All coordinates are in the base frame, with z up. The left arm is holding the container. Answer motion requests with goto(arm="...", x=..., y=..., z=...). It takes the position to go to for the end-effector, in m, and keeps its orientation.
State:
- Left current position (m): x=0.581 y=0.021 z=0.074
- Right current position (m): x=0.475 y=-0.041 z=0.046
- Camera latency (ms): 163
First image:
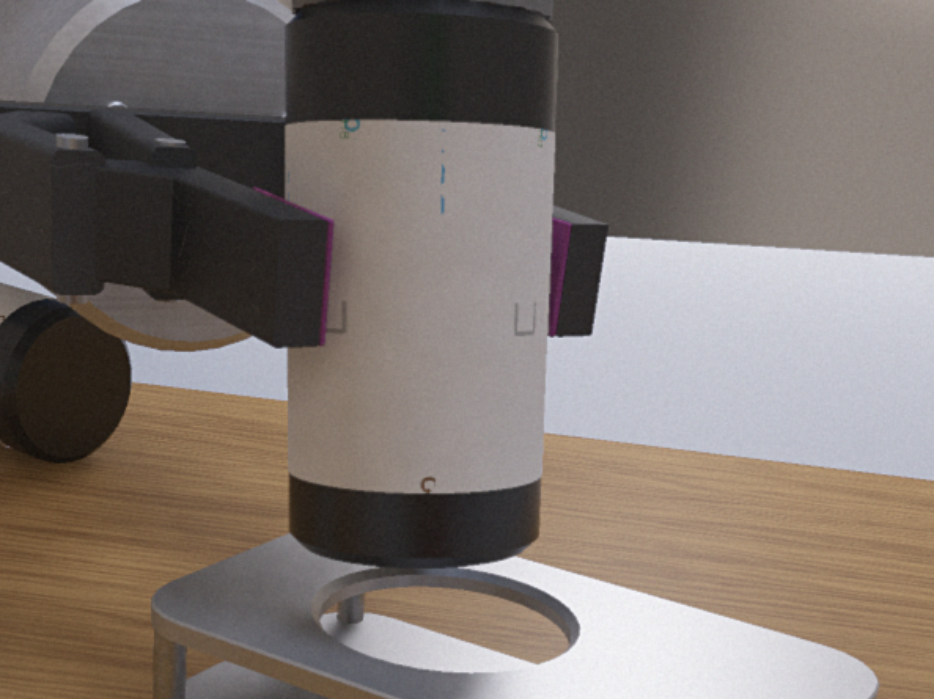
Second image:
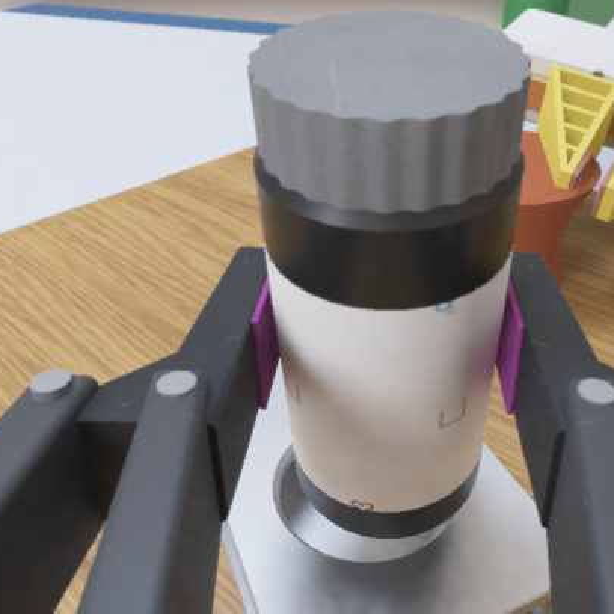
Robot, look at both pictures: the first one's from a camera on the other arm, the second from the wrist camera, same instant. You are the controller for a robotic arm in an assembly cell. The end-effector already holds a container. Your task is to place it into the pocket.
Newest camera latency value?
163 ms
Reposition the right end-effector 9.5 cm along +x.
goto(arm="right", x=0.570, y=-0.041, z=0.046)
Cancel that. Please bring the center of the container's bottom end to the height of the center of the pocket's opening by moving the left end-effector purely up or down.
goto(arm="left", x=0.581, y=0.021, z=0.063)
